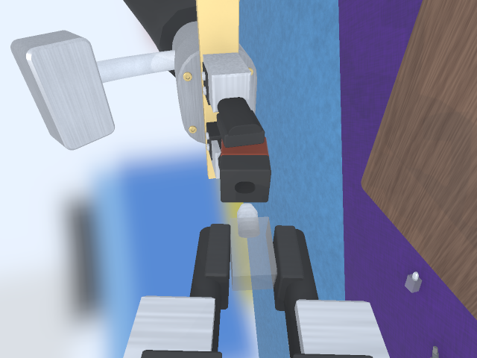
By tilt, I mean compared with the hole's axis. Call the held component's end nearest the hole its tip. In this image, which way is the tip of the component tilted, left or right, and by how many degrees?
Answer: Left, 2 degrees
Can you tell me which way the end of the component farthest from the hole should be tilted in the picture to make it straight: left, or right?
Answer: Left
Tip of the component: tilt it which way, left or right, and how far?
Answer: 2° to the right
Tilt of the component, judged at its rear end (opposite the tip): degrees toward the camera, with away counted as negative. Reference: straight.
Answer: -8°
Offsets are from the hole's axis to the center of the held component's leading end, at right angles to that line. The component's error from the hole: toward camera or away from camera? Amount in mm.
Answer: Toward camera, 2 mm.
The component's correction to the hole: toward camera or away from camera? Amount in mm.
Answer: Away from camera, 2 mm.
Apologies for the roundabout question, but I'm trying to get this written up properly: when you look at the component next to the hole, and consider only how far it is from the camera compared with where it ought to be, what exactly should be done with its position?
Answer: Move it farther from the camera
